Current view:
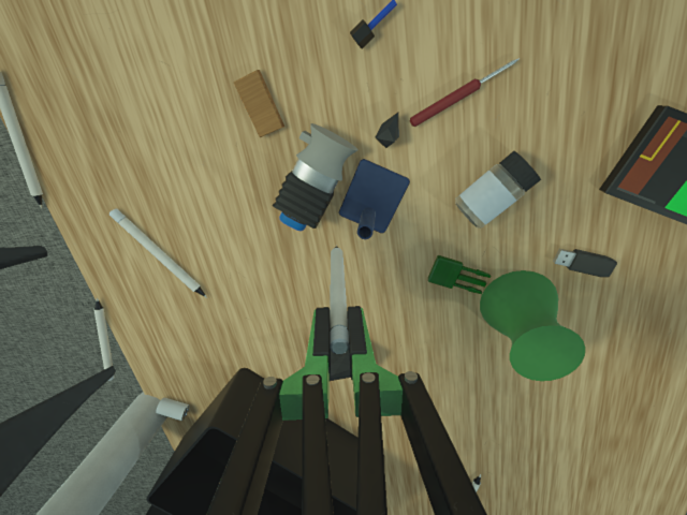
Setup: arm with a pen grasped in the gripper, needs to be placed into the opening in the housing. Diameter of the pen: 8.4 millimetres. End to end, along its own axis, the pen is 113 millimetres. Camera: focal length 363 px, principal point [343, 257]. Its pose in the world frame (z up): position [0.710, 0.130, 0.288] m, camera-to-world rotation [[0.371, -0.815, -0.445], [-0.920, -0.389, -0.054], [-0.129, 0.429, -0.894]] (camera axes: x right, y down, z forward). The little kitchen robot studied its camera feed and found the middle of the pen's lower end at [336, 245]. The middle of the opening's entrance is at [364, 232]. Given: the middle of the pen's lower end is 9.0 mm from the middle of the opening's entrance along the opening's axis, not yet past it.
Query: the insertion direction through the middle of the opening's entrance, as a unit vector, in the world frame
[0.00, 0.00, -1.00]

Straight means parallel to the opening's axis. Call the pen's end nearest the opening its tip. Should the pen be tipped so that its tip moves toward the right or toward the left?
Its tip should move toward the right.

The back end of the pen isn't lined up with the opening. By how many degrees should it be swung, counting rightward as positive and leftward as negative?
-9°

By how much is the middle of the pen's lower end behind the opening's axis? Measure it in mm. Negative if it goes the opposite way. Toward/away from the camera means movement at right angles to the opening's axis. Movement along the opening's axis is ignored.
+12

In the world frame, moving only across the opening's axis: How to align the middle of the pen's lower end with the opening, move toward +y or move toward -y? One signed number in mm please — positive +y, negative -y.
-15

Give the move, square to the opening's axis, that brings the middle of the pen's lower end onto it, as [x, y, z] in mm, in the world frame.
[14.5, -15.0, 0.0]

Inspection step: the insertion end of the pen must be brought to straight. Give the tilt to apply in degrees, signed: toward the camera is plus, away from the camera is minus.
3°

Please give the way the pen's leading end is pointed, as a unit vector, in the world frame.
[-0.07, 0.14, -0.99]
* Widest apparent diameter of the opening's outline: 12 px
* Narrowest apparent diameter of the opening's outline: 11 px
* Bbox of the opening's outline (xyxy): [358, 226, 371, 237]
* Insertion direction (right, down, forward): [0.13, -0.43, 0.89]
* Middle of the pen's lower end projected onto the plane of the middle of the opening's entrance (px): [338, 240]
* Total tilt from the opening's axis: 9°
